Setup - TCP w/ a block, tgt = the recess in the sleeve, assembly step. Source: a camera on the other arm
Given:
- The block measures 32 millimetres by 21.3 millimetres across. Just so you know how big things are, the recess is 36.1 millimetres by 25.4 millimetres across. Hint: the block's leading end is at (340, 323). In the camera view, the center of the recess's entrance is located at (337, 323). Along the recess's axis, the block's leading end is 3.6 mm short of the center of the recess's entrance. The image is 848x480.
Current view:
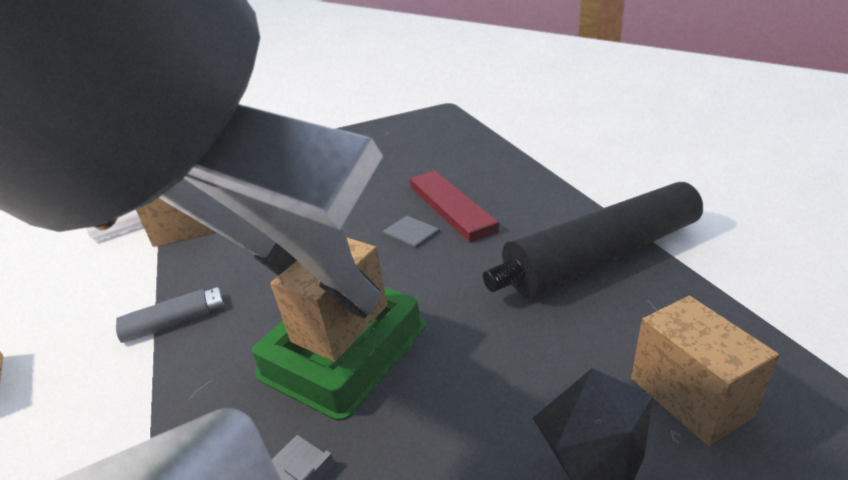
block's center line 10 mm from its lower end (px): (335, 304)
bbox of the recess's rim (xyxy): [281, 287, 390, 365]
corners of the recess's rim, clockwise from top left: (281, 342), (341, 287), (390, 305), (332, 365)
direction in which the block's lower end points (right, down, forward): [0.10, 0.81, 0.58]
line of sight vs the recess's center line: 49 deg
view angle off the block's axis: 47 deg
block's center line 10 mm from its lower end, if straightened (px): (335, 303)
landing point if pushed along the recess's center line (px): (342, 330)
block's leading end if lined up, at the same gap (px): (335, 316)
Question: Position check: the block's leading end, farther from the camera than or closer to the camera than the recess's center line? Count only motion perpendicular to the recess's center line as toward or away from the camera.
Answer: closer
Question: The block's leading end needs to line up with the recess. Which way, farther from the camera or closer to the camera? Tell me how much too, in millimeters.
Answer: 5 mm farther
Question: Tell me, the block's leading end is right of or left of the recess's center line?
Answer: right
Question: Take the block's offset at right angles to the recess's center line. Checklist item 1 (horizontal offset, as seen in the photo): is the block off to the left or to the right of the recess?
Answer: Right
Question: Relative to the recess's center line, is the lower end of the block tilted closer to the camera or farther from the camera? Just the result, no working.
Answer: farther
